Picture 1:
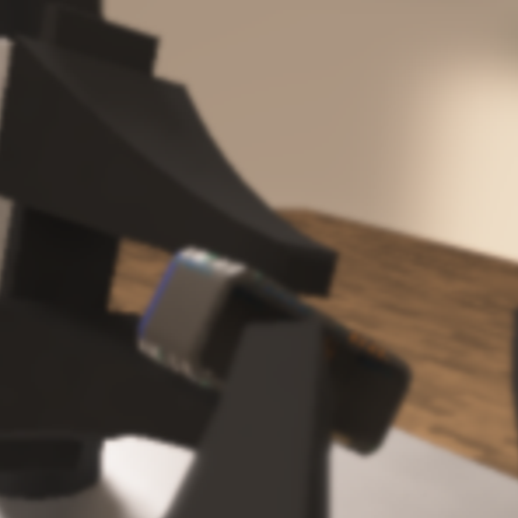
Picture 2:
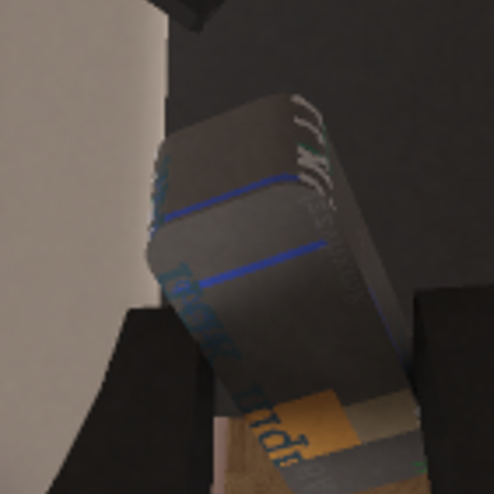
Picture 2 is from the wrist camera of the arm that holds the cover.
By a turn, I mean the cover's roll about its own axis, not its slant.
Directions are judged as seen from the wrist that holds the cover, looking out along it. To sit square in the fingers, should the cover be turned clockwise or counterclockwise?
clockwise
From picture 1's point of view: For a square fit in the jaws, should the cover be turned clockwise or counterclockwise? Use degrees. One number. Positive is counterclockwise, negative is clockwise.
18
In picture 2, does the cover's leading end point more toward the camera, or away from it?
away
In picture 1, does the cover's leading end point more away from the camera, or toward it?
toward
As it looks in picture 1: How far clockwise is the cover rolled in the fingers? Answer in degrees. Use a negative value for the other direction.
18
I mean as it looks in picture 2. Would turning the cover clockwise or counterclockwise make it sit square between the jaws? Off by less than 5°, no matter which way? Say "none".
clockwise
